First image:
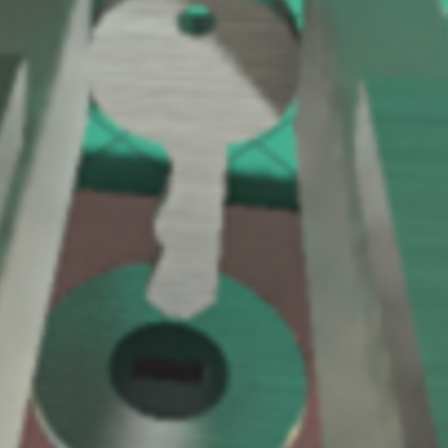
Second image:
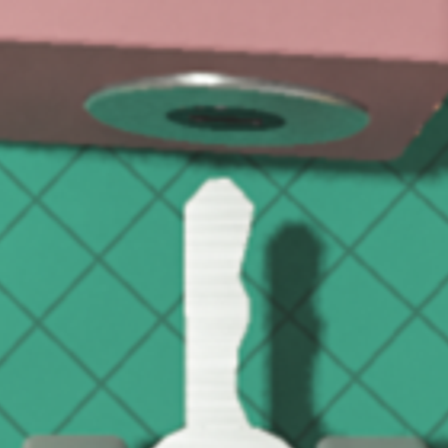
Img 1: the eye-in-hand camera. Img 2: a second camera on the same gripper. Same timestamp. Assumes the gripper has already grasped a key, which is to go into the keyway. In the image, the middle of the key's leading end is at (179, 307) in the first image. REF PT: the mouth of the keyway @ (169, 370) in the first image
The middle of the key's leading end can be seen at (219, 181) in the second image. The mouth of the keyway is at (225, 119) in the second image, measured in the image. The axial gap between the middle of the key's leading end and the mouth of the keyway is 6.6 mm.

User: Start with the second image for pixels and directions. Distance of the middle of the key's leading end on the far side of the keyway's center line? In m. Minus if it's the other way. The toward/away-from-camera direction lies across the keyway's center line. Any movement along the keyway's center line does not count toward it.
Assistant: 0.0035
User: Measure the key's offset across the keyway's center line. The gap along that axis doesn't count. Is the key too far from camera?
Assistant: Yes
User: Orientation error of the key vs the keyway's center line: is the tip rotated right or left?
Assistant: Left
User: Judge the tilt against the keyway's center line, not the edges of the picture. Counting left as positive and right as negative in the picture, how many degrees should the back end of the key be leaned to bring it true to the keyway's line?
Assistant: 4°
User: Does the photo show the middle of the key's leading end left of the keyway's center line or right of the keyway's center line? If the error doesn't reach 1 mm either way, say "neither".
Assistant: neither
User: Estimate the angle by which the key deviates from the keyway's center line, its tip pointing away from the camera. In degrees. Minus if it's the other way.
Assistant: 0
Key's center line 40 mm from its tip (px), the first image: (195, 40)
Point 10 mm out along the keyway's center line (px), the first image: (178, 313)
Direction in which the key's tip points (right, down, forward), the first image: [-0.07, 0.76, 0.64]
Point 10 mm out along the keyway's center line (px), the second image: (220, 207)
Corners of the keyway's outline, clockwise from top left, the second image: (188, 114), (262, 118), (261, 123), (189, 120)
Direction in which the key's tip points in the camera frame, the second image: [0.00, -0.99, 0.13]
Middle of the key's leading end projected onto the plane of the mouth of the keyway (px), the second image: (222, 125)
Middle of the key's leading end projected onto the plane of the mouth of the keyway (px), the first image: (173, 345)
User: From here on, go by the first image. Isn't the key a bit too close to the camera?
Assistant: No
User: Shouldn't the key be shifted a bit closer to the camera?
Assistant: Yes
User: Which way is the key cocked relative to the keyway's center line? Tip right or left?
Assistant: Right
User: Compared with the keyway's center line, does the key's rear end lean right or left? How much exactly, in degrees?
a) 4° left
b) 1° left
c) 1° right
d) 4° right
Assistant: a
